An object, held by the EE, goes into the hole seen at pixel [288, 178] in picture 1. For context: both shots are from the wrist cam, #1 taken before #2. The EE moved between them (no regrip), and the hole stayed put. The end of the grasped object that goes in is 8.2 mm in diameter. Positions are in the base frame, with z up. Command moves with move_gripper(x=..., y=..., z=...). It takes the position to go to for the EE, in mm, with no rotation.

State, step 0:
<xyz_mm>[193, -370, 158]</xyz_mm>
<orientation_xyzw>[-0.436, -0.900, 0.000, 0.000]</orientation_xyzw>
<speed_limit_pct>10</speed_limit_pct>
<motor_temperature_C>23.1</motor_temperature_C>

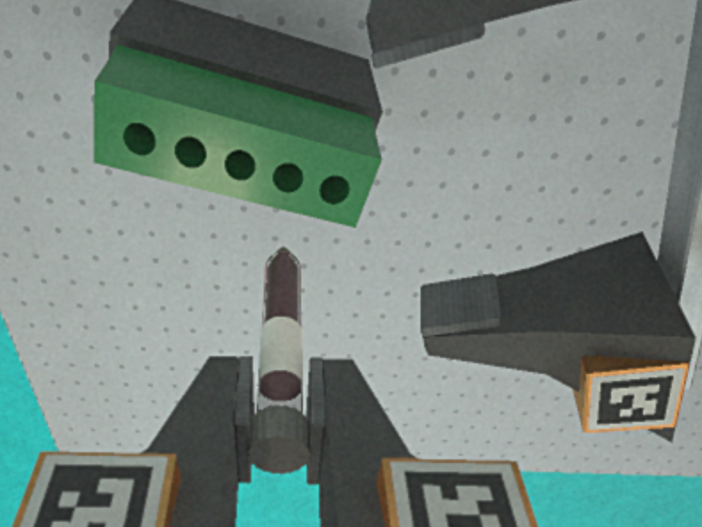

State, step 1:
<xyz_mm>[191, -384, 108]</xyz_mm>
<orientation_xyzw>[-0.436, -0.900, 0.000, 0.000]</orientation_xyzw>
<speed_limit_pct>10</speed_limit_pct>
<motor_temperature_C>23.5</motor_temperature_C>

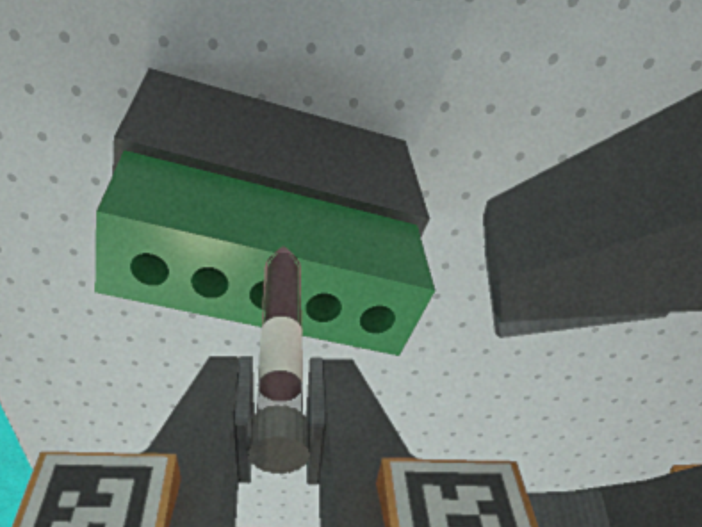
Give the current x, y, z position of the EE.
[191, -384, 108]
